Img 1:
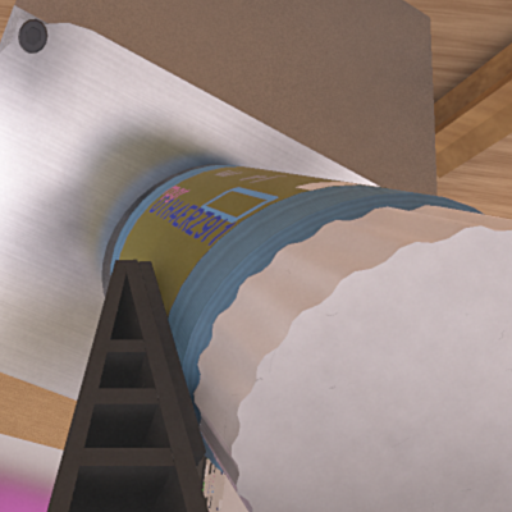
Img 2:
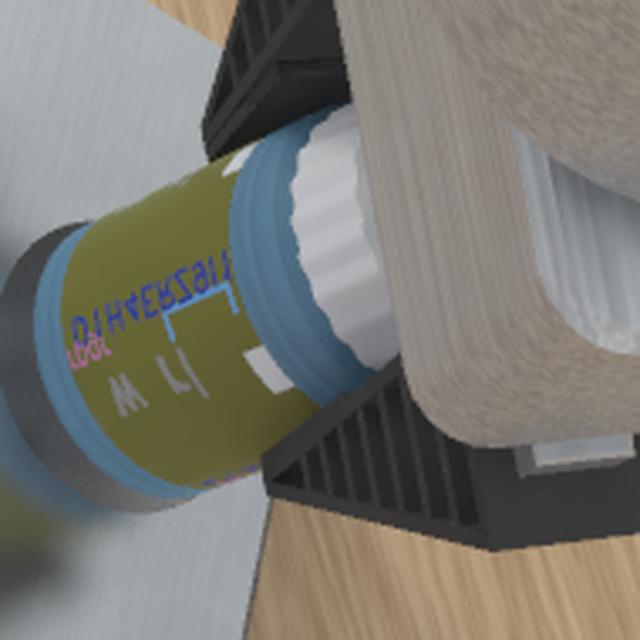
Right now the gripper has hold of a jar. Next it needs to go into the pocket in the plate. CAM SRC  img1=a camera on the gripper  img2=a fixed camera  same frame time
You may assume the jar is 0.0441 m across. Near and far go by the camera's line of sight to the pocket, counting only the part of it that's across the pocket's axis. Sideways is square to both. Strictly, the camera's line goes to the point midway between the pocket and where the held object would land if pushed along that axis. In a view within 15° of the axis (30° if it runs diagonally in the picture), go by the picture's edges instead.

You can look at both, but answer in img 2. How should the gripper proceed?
Swing the jar's rear end 5° nearer to the camera, pivoting on its leading end. Move the jar 1.1 mm nearer to the camera. Then slide it straight in.

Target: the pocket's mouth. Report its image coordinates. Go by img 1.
[199, 266]

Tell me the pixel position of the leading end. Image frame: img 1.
[205, 265]

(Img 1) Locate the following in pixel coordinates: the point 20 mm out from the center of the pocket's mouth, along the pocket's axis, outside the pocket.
[235, 300]

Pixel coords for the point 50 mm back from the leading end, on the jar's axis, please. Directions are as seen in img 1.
[335, 356]

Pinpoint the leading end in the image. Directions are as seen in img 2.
[140, 361]

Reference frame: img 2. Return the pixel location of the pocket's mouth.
[122, 365]

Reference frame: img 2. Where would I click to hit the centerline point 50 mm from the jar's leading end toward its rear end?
[372, 260]

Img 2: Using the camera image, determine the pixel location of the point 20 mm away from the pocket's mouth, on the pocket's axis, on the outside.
[201, 331]

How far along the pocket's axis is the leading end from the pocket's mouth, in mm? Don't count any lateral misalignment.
2.9 mm

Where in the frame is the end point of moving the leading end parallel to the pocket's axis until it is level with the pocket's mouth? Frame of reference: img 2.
[129, 366]

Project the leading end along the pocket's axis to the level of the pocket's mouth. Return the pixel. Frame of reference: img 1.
[200, 261]
